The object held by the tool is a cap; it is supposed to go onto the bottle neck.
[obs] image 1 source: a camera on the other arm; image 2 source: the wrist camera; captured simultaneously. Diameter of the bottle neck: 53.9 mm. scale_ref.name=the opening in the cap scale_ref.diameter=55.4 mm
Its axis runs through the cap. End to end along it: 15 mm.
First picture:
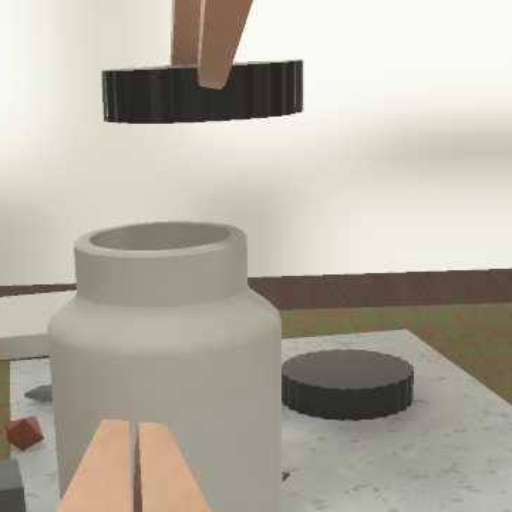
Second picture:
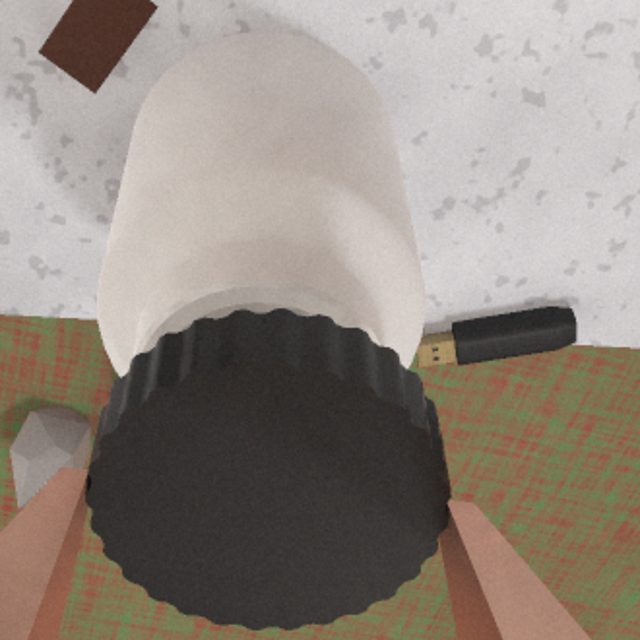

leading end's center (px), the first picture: (202, 115)
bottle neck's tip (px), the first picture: (159, 236)
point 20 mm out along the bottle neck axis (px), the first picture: (157, 171)
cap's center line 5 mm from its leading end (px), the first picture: (202, 98)
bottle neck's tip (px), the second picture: (259, 392)
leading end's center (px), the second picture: (268, 453)
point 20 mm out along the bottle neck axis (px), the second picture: (258, 455)
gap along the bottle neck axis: 35.7 mm
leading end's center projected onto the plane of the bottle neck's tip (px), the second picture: (269, 336)
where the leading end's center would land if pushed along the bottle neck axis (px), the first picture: (205, 233)
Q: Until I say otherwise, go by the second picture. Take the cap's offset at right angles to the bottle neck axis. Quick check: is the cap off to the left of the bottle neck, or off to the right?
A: It's off to the right.
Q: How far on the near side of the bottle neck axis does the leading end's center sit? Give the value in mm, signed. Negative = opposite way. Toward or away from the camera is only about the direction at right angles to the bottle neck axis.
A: 14.2
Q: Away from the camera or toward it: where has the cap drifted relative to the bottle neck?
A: Toward it
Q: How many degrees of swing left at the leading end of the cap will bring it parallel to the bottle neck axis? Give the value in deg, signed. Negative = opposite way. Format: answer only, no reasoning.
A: 1
